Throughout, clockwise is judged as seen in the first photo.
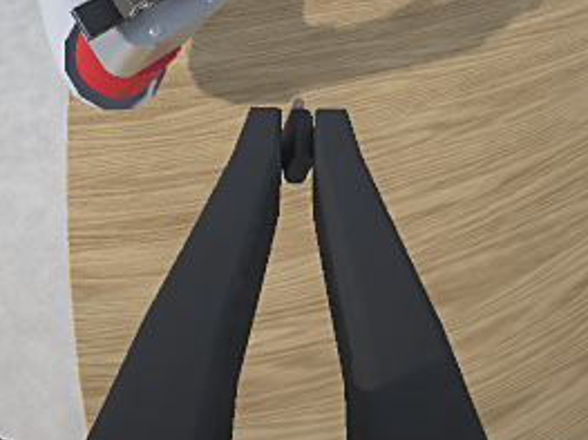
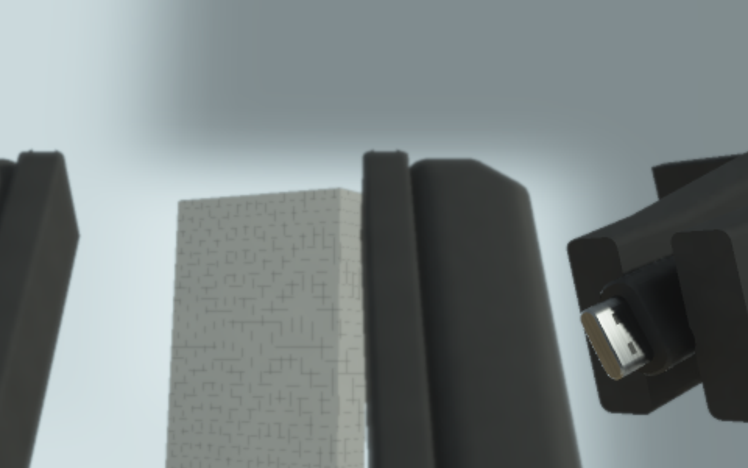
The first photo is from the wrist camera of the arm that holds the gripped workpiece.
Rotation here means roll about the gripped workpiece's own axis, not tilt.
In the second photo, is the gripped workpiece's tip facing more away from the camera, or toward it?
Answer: Toward

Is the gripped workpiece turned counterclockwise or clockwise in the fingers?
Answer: Clockwise

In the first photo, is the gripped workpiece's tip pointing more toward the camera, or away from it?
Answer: Away
